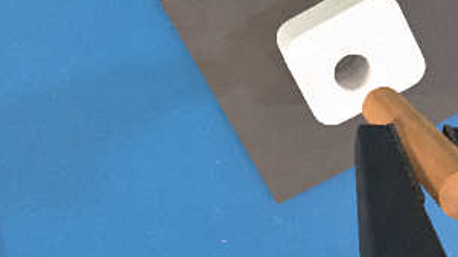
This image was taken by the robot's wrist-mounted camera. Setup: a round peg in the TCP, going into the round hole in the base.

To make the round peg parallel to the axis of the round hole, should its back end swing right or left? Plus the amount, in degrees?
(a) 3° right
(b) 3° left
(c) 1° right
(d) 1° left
b
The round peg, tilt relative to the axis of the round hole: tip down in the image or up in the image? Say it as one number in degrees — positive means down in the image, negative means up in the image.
0
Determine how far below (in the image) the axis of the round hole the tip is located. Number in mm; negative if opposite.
1.8
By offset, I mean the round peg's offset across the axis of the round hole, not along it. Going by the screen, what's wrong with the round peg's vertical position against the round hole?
It's low
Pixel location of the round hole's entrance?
(353, 73)
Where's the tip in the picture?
(382, 106)
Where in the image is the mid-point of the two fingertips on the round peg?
(415, 136)
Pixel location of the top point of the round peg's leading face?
(384, 86)
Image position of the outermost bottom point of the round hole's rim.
(352, 92)
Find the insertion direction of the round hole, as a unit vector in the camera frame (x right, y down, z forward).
[0.01, -0.37, 0.93]
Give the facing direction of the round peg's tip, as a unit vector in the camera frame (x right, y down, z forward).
[-0.04, -0.37, 0.93]
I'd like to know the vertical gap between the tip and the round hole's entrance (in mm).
26.5 mm
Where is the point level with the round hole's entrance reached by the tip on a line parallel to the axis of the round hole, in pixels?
(361, 79)
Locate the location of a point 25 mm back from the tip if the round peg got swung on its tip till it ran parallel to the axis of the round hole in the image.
(406, 137)
